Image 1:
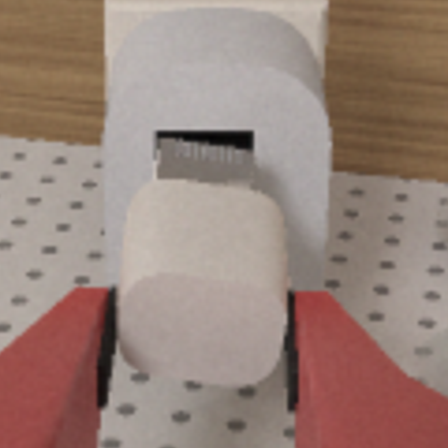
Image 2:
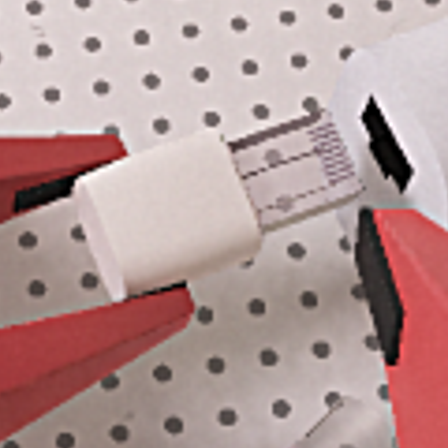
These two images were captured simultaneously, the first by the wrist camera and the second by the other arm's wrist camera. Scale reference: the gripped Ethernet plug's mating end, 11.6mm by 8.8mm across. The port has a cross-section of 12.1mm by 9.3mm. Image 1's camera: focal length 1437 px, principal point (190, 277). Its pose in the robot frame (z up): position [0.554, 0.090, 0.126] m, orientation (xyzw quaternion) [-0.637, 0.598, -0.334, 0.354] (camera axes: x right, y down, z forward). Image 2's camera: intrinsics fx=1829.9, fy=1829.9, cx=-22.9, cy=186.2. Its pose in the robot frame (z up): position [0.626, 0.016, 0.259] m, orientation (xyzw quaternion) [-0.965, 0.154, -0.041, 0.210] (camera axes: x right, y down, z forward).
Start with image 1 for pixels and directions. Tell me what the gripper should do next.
Turn the gripped Ethernet plug 9° counterclockwise, as seen from its rear end. Shift the gripped Ethernet plug 2.1 mm farther from the camera. Then guide it straight in.
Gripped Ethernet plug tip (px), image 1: (204, 168)
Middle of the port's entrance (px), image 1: (204, 156)
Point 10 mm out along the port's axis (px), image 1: (204, 194)
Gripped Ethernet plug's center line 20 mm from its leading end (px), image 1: (202, 257)
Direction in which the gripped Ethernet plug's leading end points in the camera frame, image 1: [0.02, -0.54, 0.84]
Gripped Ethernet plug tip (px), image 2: (340, 155)
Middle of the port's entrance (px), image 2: (386, 144)
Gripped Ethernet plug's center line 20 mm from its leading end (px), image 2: (198, 206)
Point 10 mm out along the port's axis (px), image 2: (318, 169)
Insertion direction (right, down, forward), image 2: [0.93, -0.33, 0.17]
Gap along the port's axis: 7.2 mm
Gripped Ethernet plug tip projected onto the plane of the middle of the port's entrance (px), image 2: (389, 137)
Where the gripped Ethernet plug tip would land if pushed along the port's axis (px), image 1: (203, 141)
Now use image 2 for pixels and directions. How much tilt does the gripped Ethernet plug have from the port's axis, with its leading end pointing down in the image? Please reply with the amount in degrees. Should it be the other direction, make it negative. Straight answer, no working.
0
